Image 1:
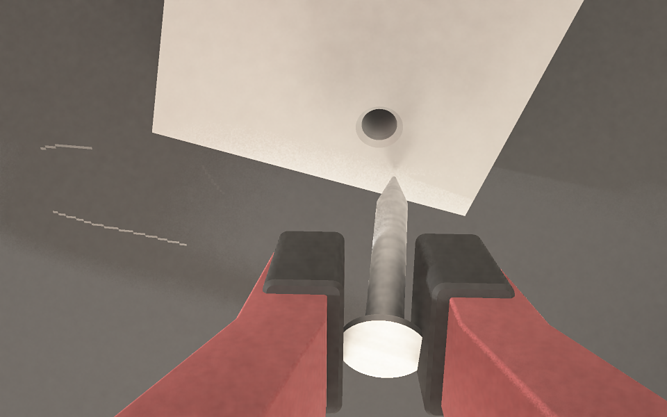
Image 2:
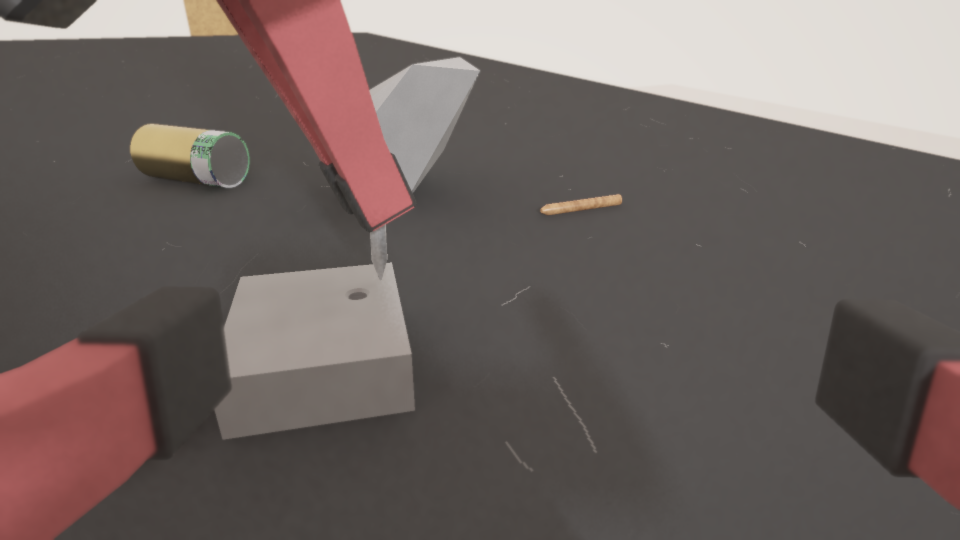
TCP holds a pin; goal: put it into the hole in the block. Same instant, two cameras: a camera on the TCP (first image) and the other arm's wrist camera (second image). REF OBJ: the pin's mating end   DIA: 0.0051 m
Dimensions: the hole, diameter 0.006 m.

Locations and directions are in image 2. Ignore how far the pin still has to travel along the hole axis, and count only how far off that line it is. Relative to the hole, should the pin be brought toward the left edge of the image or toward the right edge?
It should be brought toward the left edge.

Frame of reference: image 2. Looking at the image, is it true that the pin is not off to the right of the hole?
No

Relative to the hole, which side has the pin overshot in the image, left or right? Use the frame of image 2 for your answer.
Right

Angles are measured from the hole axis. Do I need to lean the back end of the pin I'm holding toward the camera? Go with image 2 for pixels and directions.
No.

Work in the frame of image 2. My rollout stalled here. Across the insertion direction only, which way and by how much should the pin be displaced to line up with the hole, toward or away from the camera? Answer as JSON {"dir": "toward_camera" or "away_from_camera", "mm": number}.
{"dir": "toward_camera", "mm": 5.4}

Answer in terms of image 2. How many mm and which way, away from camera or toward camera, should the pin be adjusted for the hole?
5.4 mm toward the camera.

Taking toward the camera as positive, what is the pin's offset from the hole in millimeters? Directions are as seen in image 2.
-5.4 mm
